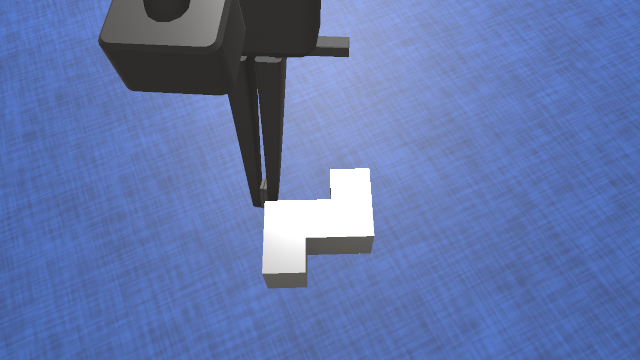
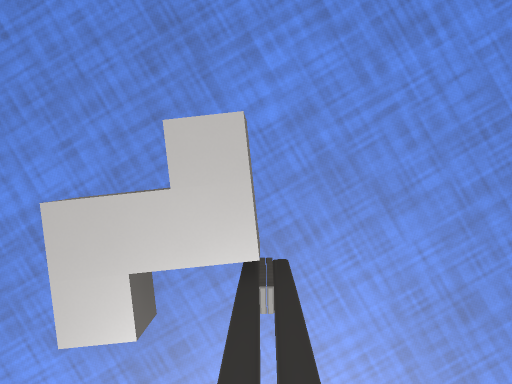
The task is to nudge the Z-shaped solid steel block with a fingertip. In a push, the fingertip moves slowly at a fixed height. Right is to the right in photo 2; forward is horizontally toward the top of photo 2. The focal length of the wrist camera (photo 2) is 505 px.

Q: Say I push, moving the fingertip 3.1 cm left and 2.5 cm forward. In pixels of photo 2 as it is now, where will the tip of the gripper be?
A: (184, 203)

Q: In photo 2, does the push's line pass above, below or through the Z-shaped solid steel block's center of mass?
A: Above it

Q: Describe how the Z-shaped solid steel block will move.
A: It slides, and turns counterclockwise by about 30° (seen from above).

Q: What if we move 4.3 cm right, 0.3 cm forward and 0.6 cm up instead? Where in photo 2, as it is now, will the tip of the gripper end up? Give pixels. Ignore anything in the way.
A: (382, 265)

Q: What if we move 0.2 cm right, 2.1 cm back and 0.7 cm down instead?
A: (270, 319)

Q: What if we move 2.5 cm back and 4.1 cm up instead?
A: (266, 377)
